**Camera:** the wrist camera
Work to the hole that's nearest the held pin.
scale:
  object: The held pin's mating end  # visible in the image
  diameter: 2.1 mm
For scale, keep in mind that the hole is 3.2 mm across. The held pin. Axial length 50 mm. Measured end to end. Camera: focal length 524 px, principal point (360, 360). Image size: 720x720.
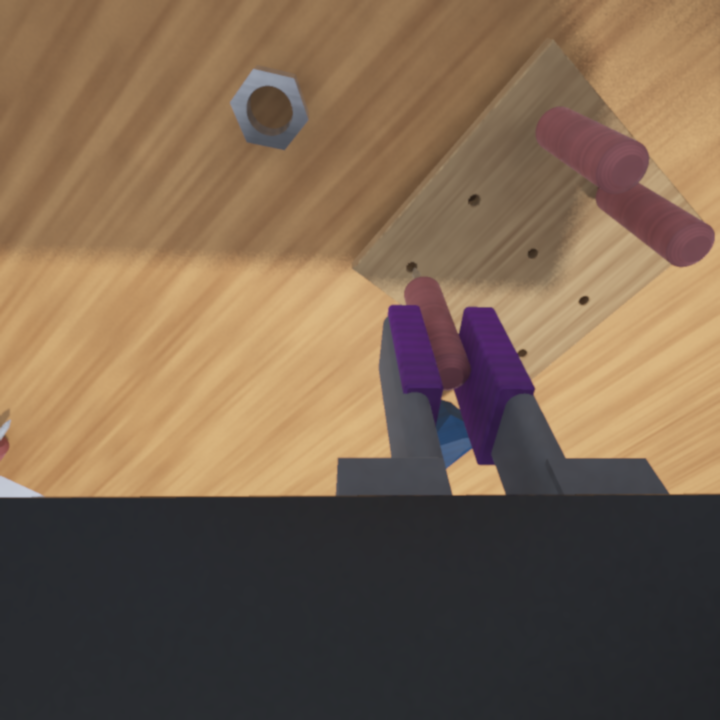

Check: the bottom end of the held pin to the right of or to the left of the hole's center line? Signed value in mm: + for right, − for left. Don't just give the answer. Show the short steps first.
Tip at (414, 267), hole at (412, 267)
Gap along the axis ≈ 1.7 mm
Pushed straight in, it lands at (413, 265)
Its miss has a component of 1.9 px right
Scale that way ≈ 3.57 px/mm
Offset = 1.9 / 3.57 = 0.5 mm
Final answer: 0.5
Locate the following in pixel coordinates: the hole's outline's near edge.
(410, 262)
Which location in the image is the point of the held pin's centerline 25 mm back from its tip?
(428, 314)
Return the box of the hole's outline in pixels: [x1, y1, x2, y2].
[406, 262, 417, 272]
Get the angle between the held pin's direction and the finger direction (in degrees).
0
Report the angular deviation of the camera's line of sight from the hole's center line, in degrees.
27
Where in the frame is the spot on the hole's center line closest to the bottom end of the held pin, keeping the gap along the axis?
(412, 269)
